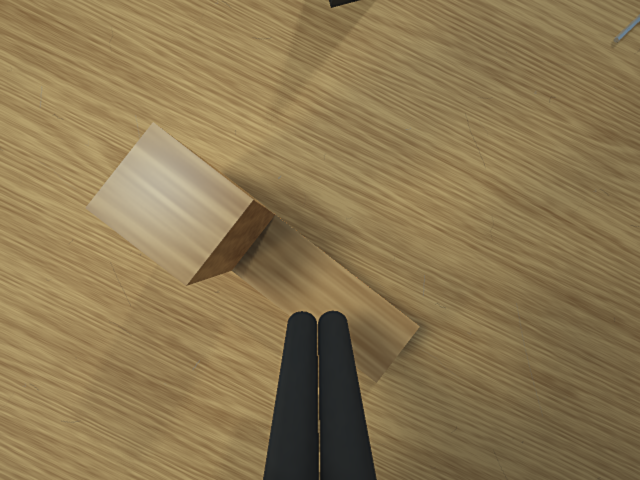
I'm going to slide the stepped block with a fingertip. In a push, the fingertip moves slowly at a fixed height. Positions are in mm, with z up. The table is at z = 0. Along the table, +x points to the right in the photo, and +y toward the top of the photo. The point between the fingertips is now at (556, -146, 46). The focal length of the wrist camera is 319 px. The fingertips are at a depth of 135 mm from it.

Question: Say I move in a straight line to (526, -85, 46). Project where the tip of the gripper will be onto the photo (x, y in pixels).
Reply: (246, 184)

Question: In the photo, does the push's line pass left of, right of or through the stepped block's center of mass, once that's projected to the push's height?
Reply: Right of it

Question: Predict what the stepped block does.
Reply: It slides, and turns counterclockwise by about 10° (seen from above).
